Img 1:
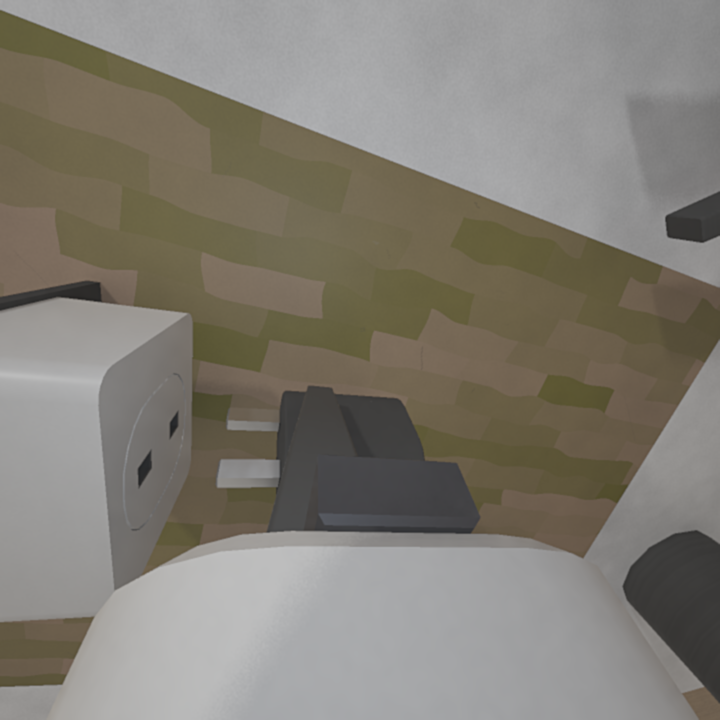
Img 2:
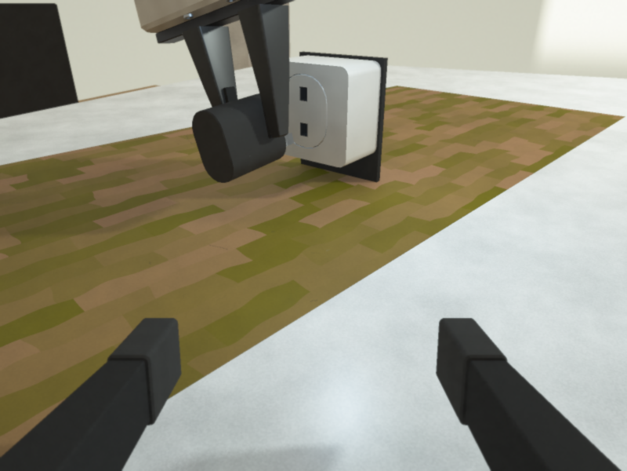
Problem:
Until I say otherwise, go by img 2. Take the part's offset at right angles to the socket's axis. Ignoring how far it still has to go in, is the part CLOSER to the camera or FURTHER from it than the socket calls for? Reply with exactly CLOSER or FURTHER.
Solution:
FURTHER

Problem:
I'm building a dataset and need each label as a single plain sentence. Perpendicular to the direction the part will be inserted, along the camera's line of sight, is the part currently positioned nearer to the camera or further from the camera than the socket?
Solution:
It is positioned further from the camera.

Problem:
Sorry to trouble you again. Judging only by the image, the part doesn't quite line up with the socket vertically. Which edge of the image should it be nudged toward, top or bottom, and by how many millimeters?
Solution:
Top, 1.8 mm

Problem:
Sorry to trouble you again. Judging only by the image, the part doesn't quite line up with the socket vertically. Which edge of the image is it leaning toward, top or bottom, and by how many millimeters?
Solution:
Bottom, 1.8 mm

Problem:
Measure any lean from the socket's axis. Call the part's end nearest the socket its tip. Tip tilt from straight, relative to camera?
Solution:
2° toward the camera.

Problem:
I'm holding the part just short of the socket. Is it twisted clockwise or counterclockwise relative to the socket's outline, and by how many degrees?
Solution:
Counterclockwise, 14 degrees.

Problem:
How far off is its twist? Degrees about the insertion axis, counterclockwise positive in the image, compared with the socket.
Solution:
+14

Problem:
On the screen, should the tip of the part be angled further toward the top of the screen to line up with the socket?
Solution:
No
